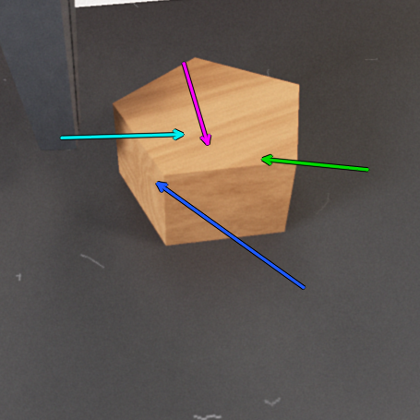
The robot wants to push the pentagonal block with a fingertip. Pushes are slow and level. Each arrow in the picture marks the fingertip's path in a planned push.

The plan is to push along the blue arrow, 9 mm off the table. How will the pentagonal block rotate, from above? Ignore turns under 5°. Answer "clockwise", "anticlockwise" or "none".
clockwise
